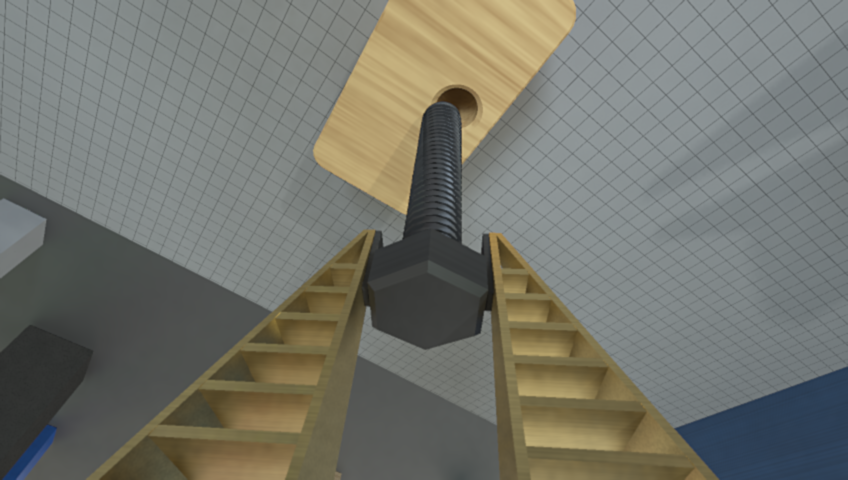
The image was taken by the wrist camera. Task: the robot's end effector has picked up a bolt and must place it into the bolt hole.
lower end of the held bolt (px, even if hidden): [441, 120]
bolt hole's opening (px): [456, 110]
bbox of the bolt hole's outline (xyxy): [435, 89, 477, 130]
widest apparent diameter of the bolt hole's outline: 43 px
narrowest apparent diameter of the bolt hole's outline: 41 px
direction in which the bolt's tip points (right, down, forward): [0.07, -0.63, 0.77]
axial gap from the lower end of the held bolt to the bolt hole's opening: 6.6 mm
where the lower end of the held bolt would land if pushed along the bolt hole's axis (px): [443, 113]
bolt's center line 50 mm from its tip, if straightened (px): [429, 188]

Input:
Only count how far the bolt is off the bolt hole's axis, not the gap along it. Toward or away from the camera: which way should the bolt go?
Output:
Toward the camera

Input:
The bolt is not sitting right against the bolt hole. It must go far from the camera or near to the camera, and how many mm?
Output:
Near to the camera, by 1.9 mm.

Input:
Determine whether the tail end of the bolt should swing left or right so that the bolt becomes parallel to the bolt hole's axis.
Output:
left

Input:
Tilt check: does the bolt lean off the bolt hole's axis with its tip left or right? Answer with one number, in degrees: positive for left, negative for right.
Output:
2
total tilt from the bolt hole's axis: 2°
